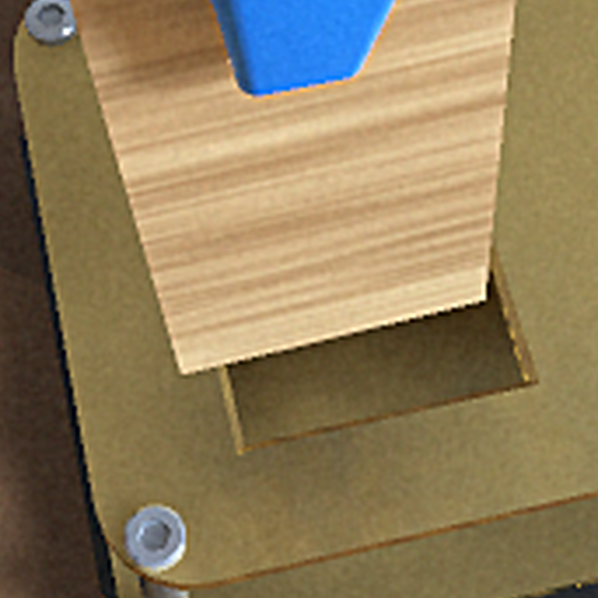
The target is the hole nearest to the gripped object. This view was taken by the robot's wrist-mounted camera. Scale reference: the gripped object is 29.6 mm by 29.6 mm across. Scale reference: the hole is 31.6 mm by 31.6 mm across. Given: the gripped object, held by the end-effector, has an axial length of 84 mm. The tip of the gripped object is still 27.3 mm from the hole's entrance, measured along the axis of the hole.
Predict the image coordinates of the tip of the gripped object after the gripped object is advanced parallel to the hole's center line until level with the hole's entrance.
(295, 308)
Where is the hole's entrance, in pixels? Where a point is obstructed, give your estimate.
(351, 276)
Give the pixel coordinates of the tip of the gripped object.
(298, 201)
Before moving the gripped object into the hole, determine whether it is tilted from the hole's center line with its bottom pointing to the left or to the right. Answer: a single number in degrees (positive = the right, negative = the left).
3
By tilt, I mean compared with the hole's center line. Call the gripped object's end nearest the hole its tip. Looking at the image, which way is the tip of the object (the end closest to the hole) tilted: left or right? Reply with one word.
right
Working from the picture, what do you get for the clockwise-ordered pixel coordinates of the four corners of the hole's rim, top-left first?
(183, 180), (448, 124), (528, 377), (244, 442)
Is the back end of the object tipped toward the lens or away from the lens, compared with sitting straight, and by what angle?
Toward the lens, 2°
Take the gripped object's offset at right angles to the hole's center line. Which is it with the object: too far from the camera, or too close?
Too close to the camera, 4.2 mm.
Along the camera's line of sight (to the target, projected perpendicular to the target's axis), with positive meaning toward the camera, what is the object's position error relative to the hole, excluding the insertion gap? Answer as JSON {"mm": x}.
{"mm": 4.2}
